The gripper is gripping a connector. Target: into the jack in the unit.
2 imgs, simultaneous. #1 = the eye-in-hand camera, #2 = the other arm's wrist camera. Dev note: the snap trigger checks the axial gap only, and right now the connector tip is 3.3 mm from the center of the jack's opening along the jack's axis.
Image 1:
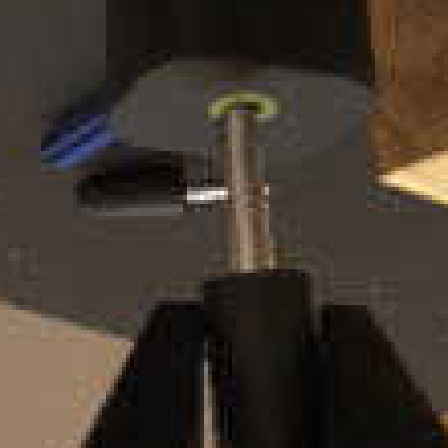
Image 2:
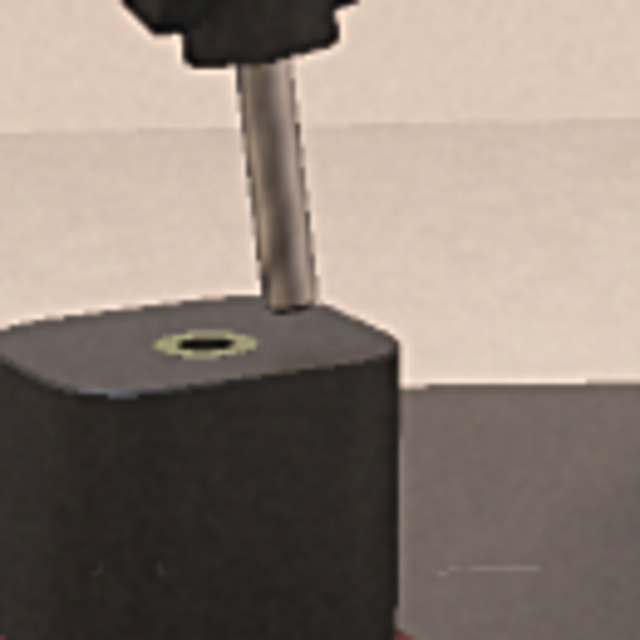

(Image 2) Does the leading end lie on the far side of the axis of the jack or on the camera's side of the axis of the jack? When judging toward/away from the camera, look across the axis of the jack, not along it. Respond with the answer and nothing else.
Camera's side

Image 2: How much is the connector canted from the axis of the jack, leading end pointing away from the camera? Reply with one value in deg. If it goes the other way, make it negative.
-2

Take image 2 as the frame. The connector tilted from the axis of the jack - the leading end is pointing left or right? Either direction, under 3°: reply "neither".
Right

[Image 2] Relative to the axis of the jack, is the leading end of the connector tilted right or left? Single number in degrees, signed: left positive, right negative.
-7

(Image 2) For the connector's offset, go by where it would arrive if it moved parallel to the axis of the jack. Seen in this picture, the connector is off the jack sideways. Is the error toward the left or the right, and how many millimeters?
Toward the right, 6.1 mm
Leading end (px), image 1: (236, 108)
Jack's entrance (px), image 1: (243, 108)
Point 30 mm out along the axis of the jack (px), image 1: (258, 386)
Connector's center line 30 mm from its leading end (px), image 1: (268, 409)
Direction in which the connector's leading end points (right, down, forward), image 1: [-0.08, -0.89, 0.45]
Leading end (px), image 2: (291, 309)
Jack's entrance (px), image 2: (205, 344)
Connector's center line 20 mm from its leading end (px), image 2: (258, 22)
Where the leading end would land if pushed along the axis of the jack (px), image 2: (291, 356)
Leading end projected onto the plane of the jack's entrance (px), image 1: (234, 80)

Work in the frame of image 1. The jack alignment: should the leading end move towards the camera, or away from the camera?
Away
